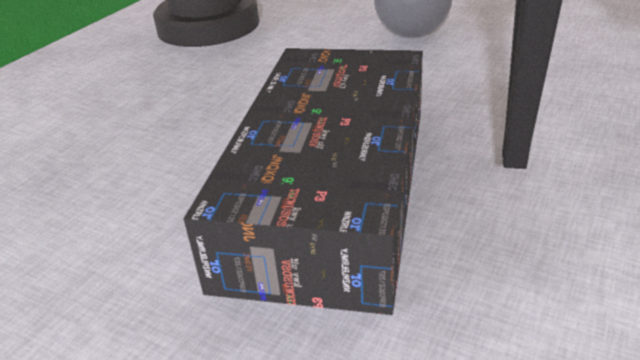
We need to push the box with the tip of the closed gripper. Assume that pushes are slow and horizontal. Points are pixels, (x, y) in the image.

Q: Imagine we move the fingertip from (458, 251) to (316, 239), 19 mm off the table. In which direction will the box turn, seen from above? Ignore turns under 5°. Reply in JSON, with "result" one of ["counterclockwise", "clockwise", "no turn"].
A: {"result": "clockwise"}
